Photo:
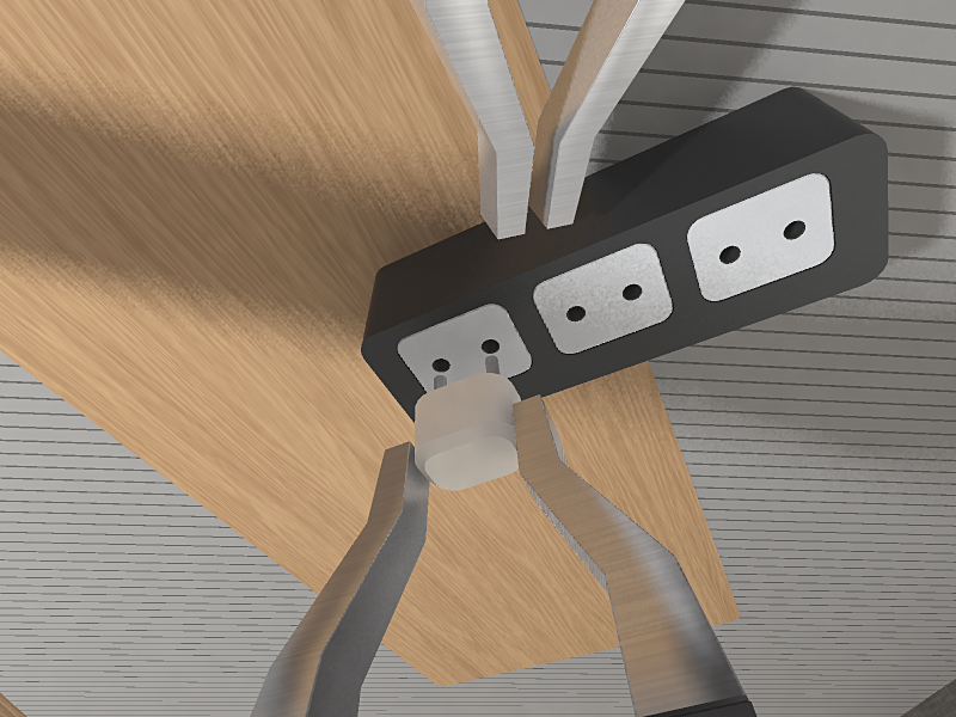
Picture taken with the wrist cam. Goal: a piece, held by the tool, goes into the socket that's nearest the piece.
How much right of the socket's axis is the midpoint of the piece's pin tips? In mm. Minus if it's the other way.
-0.1

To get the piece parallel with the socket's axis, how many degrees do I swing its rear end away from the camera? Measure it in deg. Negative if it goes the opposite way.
-1.4

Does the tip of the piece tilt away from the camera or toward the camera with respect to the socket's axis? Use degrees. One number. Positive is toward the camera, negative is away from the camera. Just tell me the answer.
+1.4

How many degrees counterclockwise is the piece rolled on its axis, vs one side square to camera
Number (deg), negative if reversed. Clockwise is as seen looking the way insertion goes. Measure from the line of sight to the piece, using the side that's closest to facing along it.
+21.4

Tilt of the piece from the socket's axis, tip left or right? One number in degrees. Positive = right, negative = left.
-2.3

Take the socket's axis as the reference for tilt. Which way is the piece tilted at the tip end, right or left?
Left
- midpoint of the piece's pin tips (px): [465, 369]
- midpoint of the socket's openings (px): [465, 356]
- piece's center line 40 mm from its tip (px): [473, 463]
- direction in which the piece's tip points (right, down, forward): [-0.07, -0.66, 0.75]
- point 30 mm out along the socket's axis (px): [466, 418]
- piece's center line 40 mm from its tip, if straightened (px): [467, 461]
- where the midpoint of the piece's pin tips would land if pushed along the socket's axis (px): [465, 355]
